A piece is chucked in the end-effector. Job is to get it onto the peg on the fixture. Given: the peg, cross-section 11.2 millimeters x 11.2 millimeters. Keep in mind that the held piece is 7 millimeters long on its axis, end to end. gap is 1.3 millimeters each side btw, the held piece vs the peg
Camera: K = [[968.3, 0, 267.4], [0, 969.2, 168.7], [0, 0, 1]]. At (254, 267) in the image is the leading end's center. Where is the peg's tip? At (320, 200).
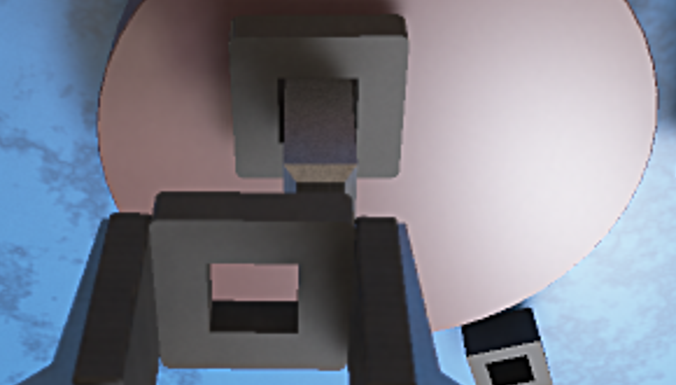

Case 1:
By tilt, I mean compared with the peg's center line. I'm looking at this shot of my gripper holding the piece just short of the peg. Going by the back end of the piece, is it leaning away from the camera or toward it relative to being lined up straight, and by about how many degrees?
Toward the camera, 5°

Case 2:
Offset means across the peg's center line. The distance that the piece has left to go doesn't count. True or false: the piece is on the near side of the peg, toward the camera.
False

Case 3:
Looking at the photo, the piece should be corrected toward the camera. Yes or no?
Yes

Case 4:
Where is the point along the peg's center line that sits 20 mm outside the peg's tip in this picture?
(322, 295)

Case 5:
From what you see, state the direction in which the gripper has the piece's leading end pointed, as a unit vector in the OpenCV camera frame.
[0.02, -0.56, 0.83]

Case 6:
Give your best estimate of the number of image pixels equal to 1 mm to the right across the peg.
6.6

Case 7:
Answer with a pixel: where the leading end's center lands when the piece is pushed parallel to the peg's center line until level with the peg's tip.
(255, 251)
